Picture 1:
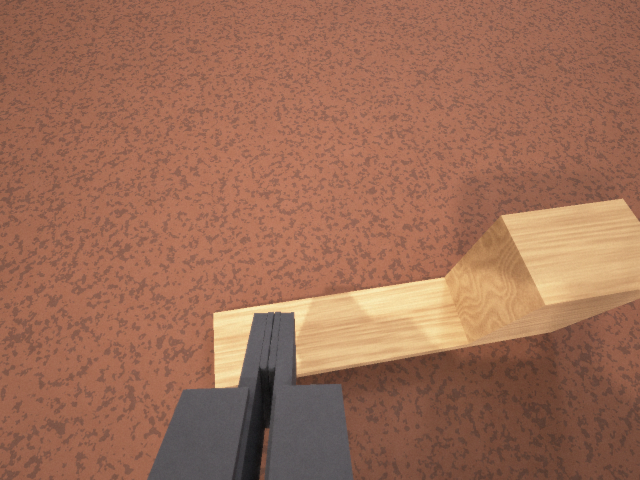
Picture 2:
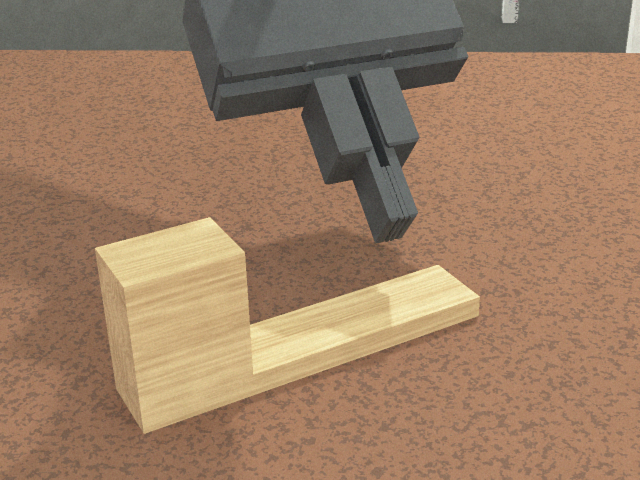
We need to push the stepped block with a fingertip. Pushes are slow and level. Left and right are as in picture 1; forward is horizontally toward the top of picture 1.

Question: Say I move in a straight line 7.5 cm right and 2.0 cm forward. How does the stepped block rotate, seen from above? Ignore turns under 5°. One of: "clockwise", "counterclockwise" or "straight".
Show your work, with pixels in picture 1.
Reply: The push goes from [276, 339] to [496, 283].
In picture 1, it goes mostly right.
The center of mass is at [475, 297]. Projected to the push's height, it's at [492, 284].
The push's line passes through the center of mass.
Pushing right, through the center of mass, slides it with almost no turn.
Answer: straight
